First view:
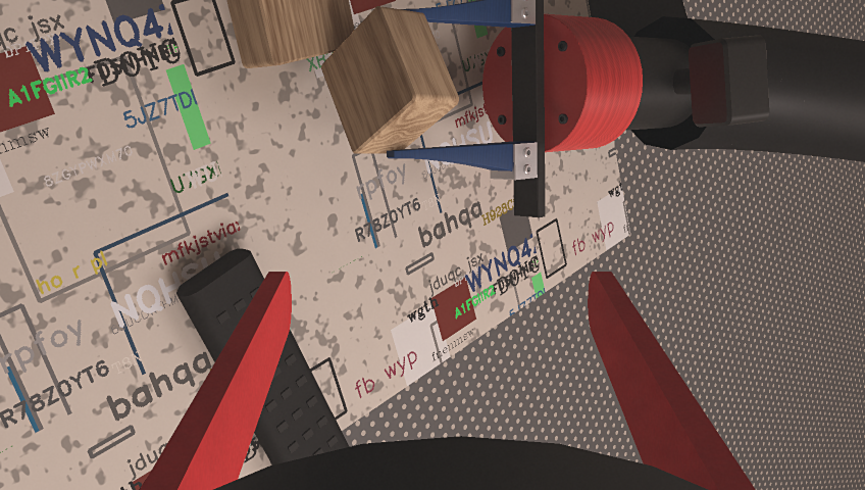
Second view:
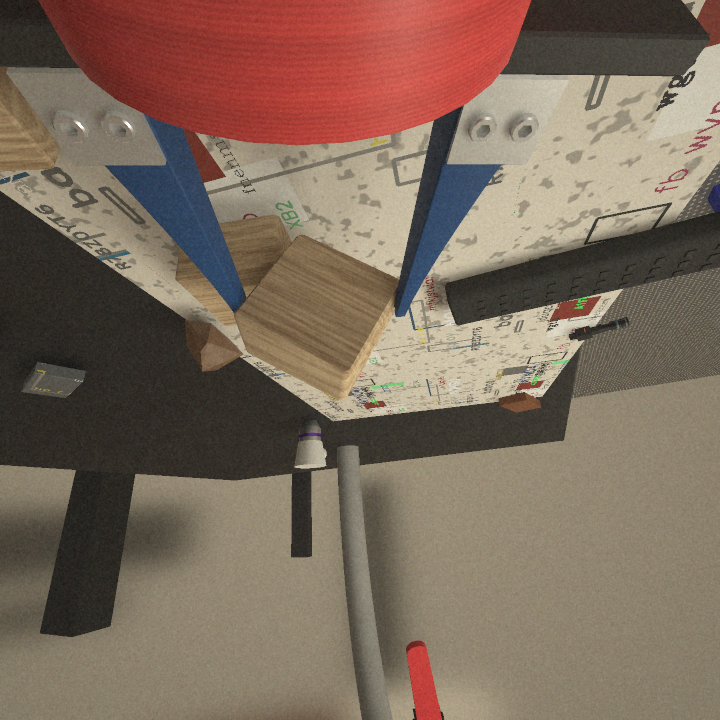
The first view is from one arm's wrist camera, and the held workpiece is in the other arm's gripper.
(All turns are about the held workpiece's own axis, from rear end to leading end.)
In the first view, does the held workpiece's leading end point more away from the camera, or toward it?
Toward
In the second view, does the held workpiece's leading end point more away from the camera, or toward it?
Away
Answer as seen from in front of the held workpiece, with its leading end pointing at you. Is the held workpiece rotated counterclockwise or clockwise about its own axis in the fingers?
Counterclockwise
